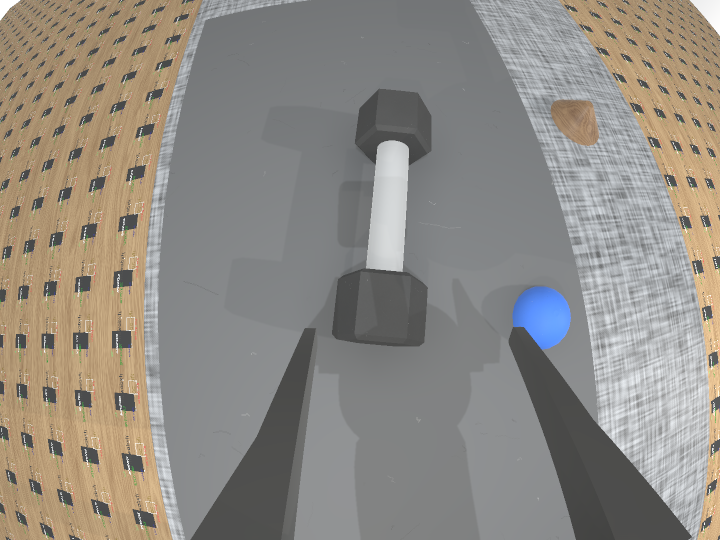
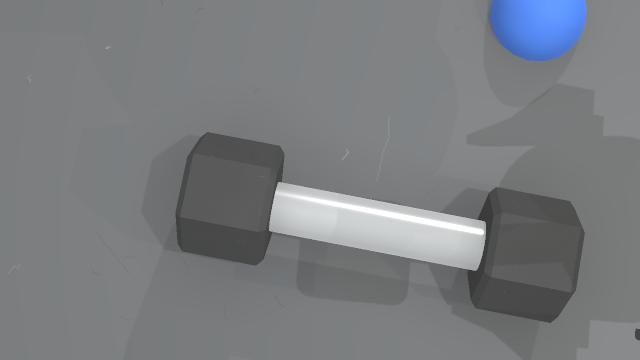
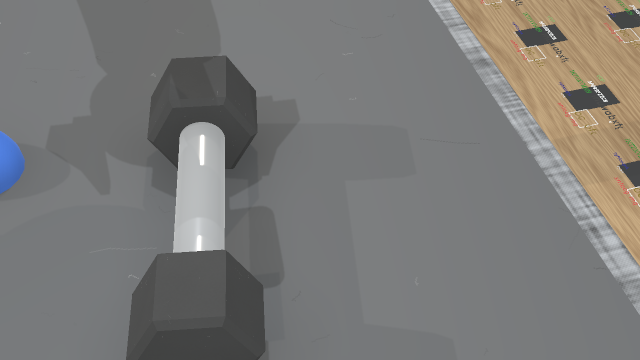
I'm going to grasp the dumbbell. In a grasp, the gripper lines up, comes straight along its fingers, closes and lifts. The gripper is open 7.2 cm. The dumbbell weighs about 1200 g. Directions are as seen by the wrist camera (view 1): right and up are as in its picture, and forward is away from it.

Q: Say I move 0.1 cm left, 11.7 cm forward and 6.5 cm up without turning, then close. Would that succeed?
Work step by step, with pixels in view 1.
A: Open fingertips: [336, 209] and [439, 211]
Their height above the table: 2.5 cm
Way in: clear.
The fingers overlap it by 2.1 cm from their tips.
Width at the pads: 2.4 cm
Once gripped, the pads press on it about 5° from head-on.
Weight: about 1200 g
Center of mass: [389, 208]
The pads can hold that.
Answer: Yes.

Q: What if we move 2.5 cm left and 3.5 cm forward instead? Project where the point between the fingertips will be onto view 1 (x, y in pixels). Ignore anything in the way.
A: [350, 321]

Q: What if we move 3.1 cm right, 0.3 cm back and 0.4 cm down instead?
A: [501, 346]

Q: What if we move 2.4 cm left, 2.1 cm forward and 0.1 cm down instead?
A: [352, 328]

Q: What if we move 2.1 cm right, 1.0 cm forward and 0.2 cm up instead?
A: [465, 324]

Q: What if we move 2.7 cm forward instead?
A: [407, 324]

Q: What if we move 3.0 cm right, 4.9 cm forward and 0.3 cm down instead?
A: [459, 322]

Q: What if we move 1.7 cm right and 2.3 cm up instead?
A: [464, 272]

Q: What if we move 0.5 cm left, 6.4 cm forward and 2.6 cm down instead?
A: [388, 360]
